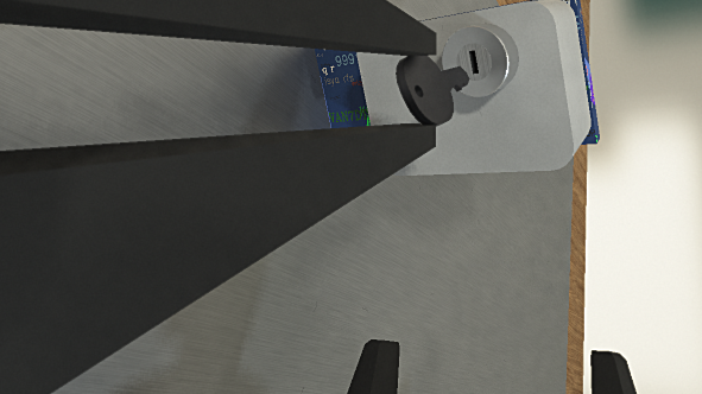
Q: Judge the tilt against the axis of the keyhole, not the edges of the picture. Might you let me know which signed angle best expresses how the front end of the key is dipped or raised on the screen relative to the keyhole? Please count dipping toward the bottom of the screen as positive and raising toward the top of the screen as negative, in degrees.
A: +2°
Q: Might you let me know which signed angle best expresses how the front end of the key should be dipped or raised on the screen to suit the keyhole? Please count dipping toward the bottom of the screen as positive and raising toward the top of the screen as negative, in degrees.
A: -2°
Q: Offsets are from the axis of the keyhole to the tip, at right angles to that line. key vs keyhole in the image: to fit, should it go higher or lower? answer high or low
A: high
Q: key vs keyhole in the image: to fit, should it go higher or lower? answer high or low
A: high
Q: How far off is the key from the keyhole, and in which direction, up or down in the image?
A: 4.0 mm down
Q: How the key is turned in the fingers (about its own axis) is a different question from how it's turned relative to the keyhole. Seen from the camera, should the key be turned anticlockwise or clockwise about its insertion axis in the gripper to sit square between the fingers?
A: Clockwise
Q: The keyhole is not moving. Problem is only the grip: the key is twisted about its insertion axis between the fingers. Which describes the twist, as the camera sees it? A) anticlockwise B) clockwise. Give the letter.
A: A
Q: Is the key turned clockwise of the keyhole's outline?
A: No.
